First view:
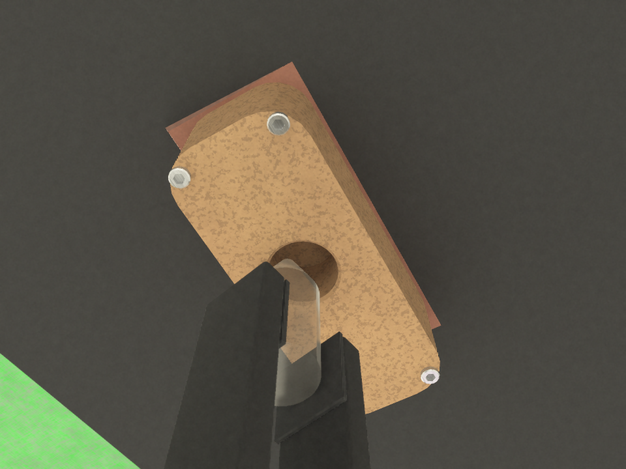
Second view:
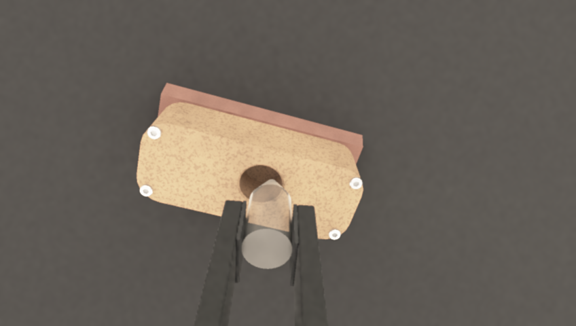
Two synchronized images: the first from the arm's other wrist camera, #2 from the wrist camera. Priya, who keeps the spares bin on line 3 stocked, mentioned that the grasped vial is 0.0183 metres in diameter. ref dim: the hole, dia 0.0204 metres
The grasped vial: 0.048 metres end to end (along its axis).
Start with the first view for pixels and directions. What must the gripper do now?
Shift the grasped vial 4.5 mm right and 2.6 mm away from the camera. Then slide it straight in.
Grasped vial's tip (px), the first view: (287, 265)
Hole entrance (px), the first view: (302, 274)
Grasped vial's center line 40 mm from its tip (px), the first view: (281, 353)
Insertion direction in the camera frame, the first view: [0.00, -0.46, 0.89]
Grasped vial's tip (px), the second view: (271, 183)
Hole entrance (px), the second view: (260, 185)
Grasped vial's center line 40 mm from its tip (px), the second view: (267, 236)
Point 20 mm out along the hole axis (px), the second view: (258, 208)
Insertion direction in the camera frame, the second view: [0.00, -0.46, 0.89]
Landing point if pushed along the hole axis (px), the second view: (271, 183)
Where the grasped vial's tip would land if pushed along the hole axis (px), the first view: (287, 265)
